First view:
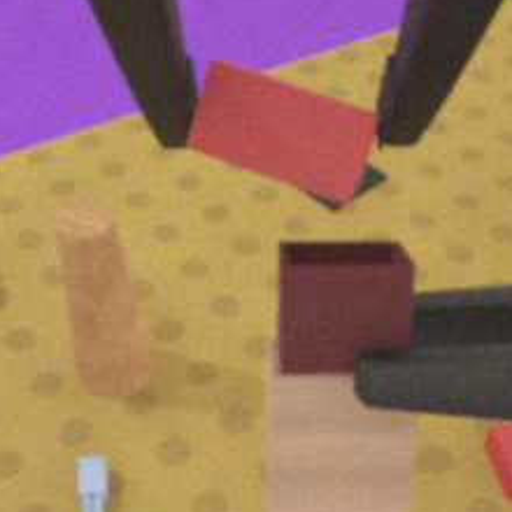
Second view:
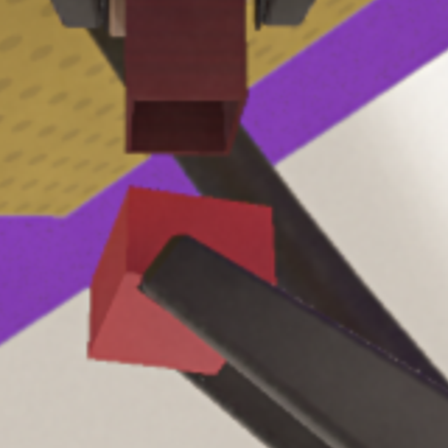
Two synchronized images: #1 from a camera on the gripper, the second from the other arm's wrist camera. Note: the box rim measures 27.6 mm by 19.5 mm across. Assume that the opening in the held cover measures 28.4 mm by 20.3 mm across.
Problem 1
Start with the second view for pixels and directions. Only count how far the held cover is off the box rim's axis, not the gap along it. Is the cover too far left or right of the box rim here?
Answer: left

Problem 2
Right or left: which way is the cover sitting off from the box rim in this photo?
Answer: left

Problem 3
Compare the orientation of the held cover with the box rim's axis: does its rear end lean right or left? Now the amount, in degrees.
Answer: left, 1°

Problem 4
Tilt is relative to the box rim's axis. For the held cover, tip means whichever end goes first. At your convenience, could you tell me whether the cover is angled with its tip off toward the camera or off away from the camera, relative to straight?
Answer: Away

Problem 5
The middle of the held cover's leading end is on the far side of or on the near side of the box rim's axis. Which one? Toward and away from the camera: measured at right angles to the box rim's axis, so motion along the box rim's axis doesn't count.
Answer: far side

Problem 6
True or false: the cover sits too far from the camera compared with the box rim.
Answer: True

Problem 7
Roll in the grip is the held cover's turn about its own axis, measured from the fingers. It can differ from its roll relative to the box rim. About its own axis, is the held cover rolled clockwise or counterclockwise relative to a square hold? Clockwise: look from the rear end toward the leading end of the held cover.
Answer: clockwise

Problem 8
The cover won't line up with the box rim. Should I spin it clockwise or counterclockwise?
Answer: Spin it 12° counterclockwise.

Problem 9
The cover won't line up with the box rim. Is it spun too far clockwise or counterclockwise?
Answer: It's spun 12° too far clockwise.

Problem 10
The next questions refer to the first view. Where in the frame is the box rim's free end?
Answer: [343, 252]

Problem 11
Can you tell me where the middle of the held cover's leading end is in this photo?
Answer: [276, 171]

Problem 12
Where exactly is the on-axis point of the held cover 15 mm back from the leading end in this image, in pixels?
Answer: [299, 98]

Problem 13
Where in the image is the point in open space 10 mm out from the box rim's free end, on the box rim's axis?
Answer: [345, 206]

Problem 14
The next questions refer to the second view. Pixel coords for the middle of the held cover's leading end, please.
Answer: [175, 245]

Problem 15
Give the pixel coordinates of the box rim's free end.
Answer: [181, 127]

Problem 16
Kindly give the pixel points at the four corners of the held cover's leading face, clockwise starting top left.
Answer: [128, 183], [271, 206], [213, 296], [90, 280]

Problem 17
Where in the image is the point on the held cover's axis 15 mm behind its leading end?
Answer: [175, 318]

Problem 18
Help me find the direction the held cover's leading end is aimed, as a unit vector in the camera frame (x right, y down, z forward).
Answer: [0.00, -0.88, 0.48]

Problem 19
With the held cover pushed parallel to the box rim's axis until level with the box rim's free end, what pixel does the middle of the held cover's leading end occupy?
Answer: [173, 156]

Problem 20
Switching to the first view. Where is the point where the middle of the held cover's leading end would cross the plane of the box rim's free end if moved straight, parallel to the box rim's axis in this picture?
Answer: [275, 252]

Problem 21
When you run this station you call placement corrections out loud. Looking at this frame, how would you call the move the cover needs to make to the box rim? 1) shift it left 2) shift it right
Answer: 2
